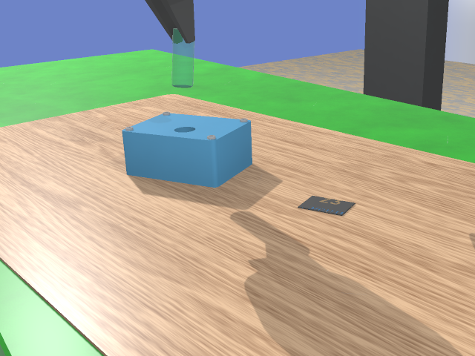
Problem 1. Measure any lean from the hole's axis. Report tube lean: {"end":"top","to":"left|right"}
{"end":"top","to":"right"}

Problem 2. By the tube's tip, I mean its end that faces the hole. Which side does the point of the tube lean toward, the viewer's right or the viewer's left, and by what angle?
The viewer's left, 6°

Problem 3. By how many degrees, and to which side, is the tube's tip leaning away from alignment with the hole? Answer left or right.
6 degrees, left
